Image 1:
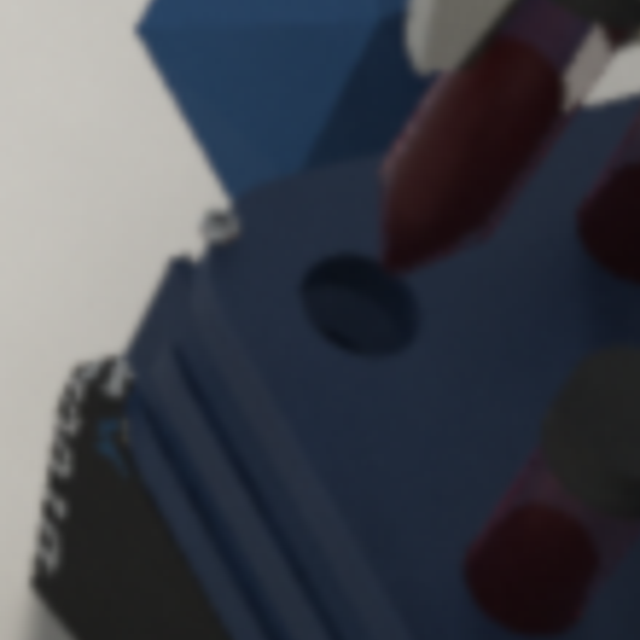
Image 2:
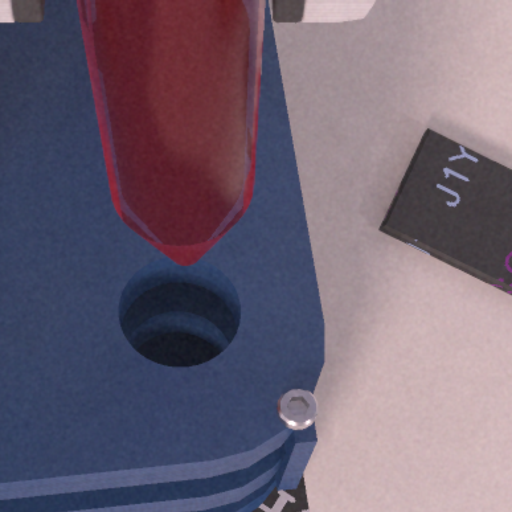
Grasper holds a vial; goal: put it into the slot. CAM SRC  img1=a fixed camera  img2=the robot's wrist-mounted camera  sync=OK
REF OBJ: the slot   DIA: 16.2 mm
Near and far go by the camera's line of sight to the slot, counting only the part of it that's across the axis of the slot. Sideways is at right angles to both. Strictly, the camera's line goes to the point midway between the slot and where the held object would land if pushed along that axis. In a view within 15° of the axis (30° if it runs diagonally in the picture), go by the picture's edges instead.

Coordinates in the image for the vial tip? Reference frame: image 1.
(394, 264)
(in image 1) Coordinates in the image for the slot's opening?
(361, 305)
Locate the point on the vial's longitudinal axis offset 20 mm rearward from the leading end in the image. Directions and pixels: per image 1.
(460, 165)
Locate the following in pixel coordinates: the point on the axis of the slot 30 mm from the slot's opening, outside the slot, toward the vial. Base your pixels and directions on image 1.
(445, 158)
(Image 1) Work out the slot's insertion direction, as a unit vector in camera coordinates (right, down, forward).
[-0.25, 0.53, 0.81]
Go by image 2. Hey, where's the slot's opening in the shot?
(179, 310)
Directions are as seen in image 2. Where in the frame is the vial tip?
(185, 251)
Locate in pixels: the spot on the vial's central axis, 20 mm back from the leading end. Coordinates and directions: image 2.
(179, 147)
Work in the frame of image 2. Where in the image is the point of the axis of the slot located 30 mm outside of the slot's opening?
(185, 174)
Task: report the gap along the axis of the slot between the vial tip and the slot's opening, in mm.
11.5
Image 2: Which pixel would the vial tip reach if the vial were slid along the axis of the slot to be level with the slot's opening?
(183, 297)
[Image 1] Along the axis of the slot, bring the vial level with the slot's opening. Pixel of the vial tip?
(363, 318)
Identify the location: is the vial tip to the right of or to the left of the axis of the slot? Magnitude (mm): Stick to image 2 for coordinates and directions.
0.5 mm right
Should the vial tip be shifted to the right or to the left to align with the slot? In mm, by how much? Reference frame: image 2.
0.5 mm left
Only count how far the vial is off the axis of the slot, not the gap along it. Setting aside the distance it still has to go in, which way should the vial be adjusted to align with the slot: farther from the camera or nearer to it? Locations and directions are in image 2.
Nearer
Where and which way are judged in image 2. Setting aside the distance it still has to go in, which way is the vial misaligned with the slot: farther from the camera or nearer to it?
Farther
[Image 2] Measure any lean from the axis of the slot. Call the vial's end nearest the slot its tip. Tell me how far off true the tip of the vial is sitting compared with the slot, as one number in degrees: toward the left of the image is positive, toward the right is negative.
-3.2°
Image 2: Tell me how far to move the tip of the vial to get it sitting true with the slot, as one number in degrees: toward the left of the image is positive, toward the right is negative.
3.2°
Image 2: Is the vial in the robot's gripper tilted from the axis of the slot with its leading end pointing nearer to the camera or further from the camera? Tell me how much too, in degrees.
0.4° nearer
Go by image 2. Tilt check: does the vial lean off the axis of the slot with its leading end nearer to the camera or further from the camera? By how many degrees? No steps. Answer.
0.4° nearer
